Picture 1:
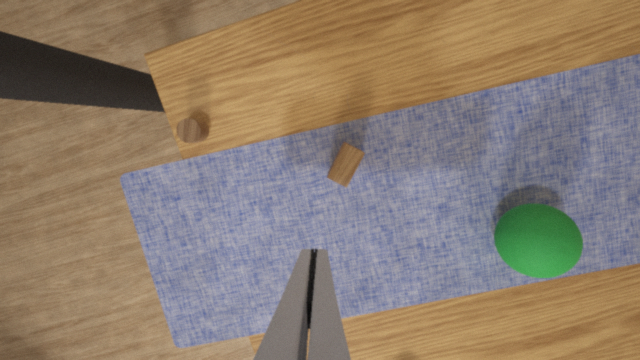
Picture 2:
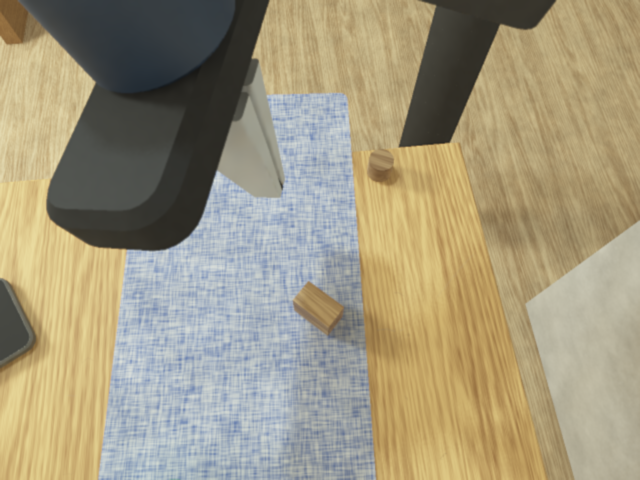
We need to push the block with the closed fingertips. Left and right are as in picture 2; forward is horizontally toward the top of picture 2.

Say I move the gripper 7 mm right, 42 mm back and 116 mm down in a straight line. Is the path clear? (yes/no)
yes
